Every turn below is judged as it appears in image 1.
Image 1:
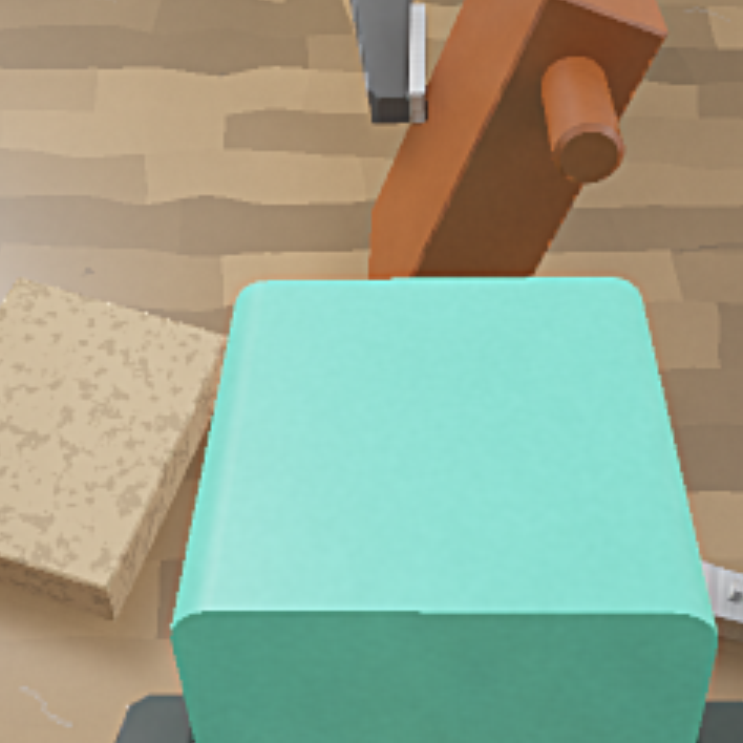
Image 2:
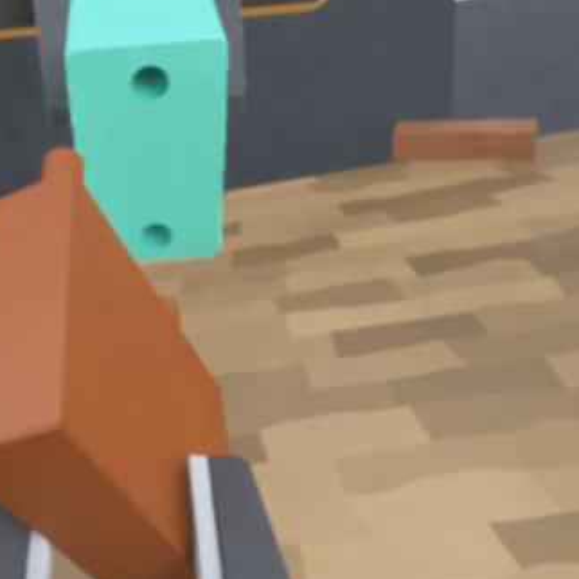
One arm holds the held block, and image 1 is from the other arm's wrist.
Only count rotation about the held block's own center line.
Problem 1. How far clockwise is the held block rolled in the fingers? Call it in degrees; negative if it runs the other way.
25
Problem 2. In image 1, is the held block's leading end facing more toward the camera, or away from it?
toward
